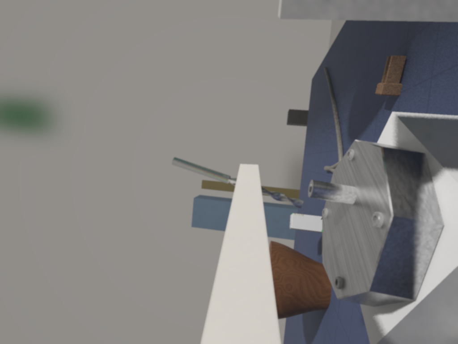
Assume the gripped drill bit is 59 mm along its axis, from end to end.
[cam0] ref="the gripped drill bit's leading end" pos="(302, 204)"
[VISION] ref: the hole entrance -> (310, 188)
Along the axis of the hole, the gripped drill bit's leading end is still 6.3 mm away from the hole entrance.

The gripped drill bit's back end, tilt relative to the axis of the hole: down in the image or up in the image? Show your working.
Leading end at (302, 204)
50 mm back along its center line: (191, 166)
If it were straight, that would be at (186, 184)
The difference has a component of 17.9 px up in the image
At about 2.3 px/mm, that's 17.9 / 2.3 = 7.8 mm
Its back end leans asin(7.8 / 50) = 9° that way, so its leading end points down in the image
=> up
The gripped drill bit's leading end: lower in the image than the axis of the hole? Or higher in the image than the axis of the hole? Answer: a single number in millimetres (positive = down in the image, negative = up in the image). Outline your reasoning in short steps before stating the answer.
Leading end at (302, 204), hole at (310, 188)
Gap along the axis ≈ 6.3 mm
Pushed straight in, it lands at (317, 207)
Its miss has a component of 17.3 px down in the image
Scale that way ≈ 2.22 px/mm
Offset = 17.3 / 2.22 = 7.8 mm
=> 7.8
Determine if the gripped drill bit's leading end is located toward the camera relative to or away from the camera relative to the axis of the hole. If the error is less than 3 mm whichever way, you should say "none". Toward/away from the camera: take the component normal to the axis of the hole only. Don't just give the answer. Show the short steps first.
Leading end at (302, 204), hole at (310, 188)
Gap along the axis ≈ 6.3 mm
Pushed straight in, it lands at (317, 207)
Its miss has a component of 9.5 px toward the camera
Scale that way ≈ 0.57 px/mm
Offset = 9.5 / 0.57 = 16.7 mm
=> toward
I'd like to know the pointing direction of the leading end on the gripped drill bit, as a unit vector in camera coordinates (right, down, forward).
[0.94, 0.32, -0.09]
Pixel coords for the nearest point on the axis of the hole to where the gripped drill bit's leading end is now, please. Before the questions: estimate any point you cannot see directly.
(297, 186)
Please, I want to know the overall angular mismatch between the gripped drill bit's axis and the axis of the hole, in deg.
9°
